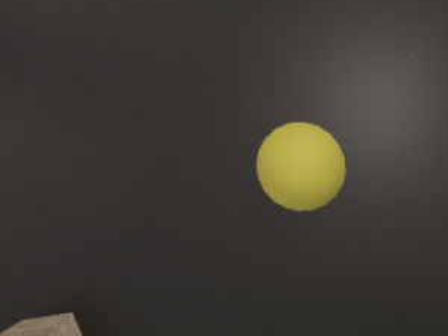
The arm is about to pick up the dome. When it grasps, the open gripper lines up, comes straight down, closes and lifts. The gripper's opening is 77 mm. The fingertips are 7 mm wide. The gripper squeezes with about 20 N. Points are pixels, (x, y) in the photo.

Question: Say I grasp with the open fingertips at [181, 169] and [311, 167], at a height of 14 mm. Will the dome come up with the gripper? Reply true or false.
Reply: false
